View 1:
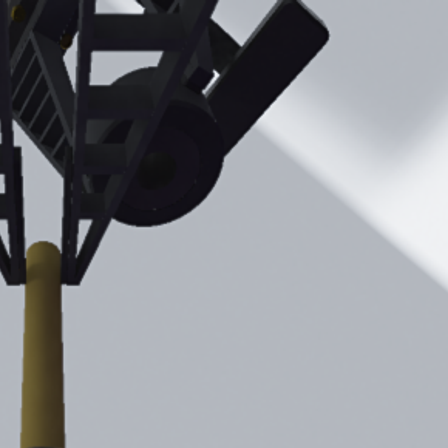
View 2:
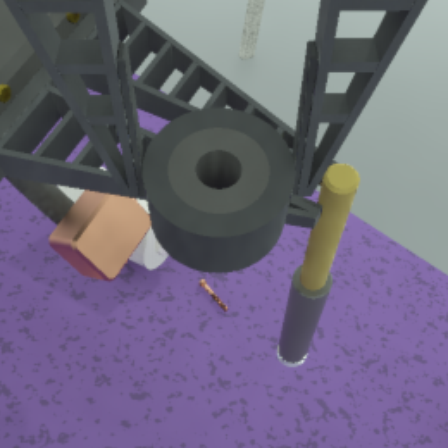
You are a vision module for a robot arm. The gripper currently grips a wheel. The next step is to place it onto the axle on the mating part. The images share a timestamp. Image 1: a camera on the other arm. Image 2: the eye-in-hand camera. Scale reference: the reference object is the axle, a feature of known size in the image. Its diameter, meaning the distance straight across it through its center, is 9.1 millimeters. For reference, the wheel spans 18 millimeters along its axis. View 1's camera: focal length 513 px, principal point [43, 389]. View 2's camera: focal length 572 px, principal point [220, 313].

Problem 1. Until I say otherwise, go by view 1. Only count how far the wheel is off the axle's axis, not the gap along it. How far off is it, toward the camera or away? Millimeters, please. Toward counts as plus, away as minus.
+16 mm
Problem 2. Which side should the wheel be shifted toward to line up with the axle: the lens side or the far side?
the far side
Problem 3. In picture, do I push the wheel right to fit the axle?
No
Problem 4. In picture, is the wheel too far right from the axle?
Yes
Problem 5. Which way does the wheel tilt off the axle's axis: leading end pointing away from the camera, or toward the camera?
Toward
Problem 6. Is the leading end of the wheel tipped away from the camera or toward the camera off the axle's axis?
Toward
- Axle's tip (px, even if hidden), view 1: [43, 252]
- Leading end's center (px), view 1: [155, 171]
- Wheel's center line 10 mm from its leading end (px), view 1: [149, 149]
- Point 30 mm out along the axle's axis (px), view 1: [43, 183]
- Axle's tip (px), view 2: [342, 176]
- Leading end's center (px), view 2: [217, 213]
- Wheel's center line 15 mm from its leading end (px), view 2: [218, 176]
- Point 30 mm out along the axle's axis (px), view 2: [367, 87]
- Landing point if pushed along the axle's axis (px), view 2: [218, 223]
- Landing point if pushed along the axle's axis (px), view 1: [158, 182]
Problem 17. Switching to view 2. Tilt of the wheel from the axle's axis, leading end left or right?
Left
